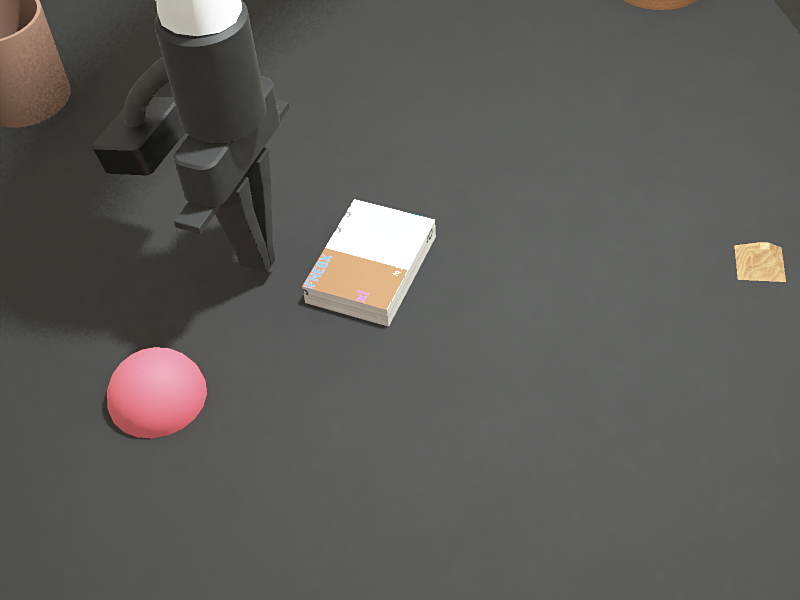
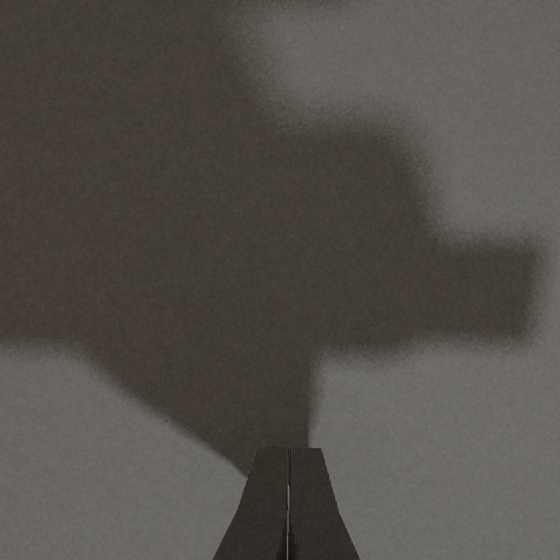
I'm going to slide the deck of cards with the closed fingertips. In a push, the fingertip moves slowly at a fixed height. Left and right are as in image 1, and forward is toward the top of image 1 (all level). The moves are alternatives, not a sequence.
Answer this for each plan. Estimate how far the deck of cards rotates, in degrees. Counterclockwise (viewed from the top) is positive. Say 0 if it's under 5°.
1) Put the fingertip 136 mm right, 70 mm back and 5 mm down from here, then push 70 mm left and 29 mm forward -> -32
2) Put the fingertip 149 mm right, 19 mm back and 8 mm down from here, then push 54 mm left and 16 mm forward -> 0
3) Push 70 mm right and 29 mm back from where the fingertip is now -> 36
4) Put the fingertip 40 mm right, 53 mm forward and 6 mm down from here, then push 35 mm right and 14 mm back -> -18
